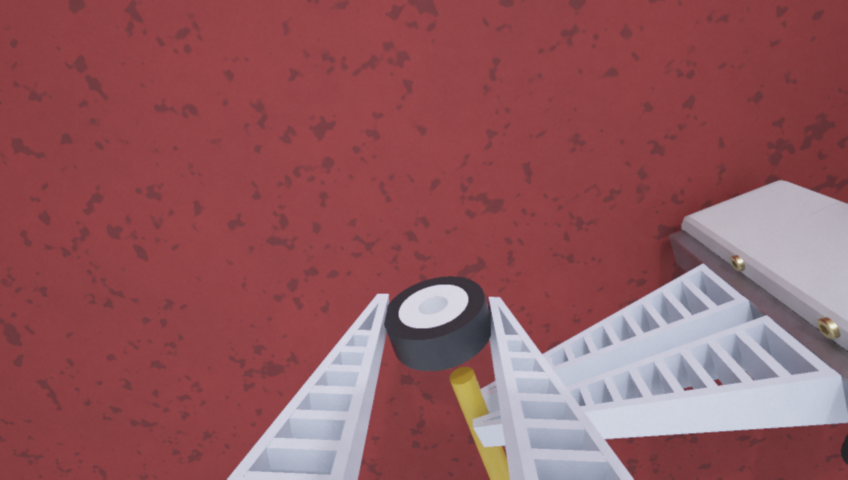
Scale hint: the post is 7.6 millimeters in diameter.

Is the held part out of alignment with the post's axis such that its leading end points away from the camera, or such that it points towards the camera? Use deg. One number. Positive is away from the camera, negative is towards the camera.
+5
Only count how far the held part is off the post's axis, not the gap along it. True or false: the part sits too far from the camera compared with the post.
False
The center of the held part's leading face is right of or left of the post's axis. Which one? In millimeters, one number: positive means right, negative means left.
-0.9
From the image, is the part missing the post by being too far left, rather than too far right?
Yes
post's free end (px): (461, 375)
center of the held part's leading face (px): (442, 336)
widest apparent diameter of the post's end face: 25 px
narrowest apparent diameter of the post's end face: 16 px
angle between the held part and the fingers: 87°
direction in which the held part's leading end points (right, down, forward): [0.26, 0.87, 0.42]
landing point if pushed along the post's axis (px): (459, 379)
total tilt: 6°
